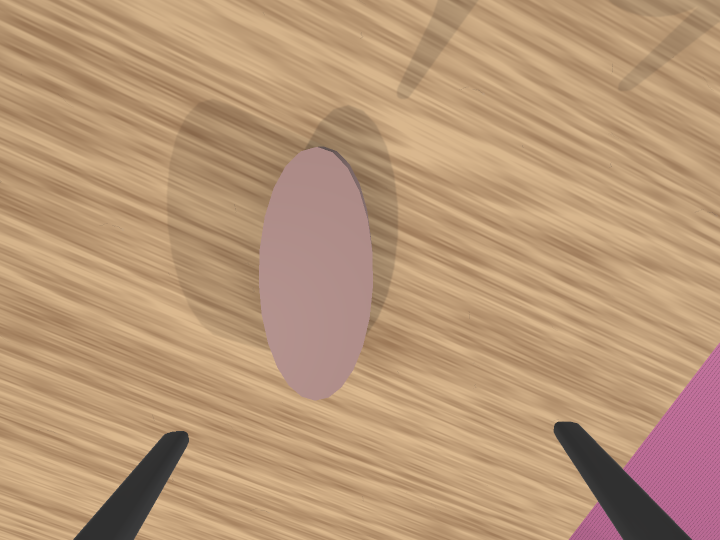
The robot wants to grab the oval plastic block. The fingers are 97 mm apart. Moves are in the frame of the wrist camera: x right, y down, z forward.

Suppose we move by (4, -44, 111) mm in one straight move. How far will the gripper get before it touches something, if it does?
All the way

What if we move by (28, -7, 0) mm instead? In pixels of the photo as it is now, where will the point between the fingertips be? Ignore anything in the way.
(477, 406)

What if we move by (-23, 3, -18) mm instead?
(271, 475)

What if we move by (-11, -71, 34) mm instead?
(336, 188)

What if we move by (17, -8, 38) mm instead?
(414, 369)
